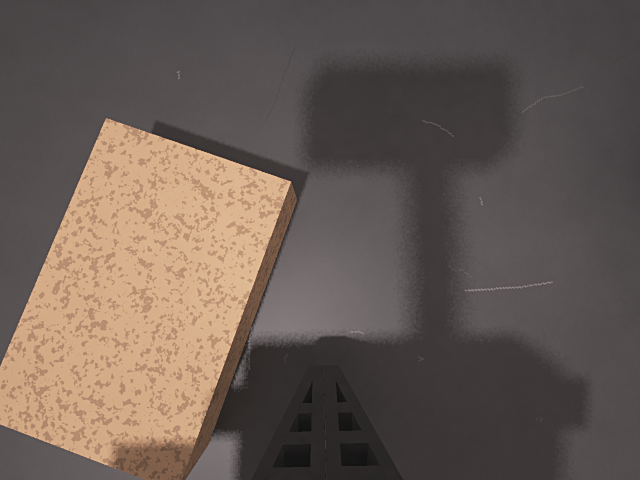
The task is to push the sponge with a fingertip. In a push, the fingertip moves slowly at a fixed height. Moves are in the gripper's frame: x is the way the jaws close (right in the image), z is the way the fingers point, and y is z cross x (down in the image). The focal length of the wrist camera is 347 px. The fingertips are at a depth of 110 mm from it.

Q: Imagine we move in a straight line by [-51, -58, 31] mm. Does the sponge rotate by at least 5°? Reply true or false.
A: true
